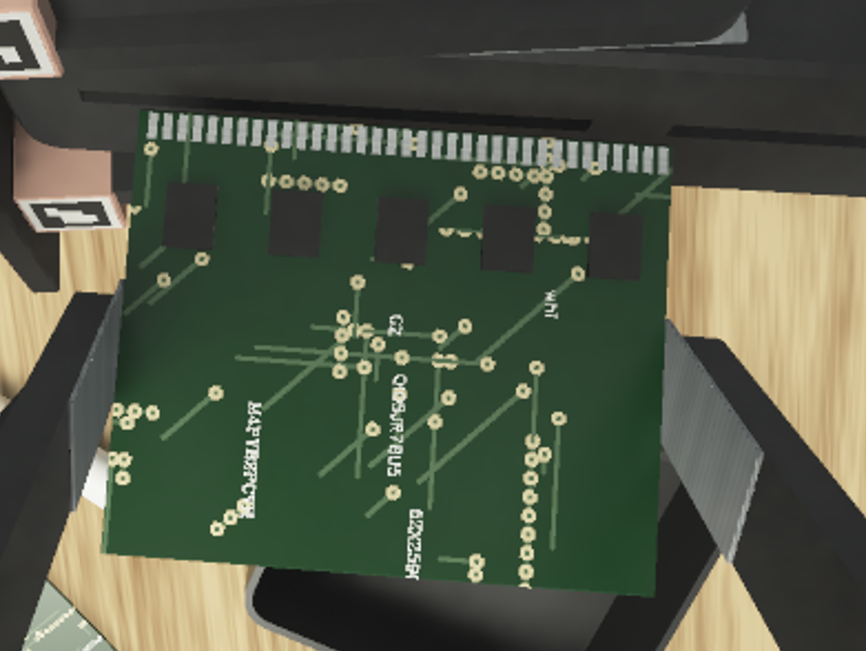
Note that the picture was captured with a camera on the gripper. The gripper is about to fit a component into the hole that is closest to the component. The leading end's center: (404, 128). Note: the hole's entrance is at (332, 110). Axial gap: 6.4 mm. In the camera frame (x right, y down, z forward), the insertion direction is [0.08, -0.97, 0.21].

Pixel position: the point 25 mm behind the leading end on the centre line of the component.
(392, 312)
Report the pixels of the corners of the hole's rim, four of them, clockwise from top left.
(77, 90), (593, 120), (586, 131), (82, 101)
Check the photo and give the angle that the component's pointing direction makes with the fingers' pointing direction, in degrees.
58.7
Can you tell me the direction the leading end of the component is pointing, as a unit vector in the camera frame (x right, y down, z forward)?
[0.08, -0.99, 0.10]
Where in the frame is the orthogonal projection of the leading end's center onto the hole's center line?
(329, 152)
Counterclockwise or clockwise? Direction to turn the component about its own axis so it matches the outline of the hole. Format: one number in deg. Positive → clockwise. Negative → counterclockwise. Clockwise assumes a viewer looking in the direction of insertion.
-1.3
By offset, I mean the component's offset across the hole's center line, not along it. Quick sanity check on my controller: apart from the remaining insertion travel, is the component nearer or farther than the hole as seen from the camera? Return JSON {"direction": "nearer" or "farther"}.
{"direction": "nearer"}
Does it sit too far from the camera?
No.
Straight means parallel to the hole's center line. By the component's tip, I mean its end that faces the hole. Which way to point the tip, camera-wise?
Away from the camera.
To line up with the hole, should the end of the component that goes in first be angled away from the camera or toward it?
away
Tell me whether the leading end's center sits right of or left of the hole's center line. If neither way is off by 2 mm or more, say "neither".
right
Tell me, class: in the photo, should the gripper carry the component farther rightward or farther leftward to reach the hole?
It should carry it farther leftward.
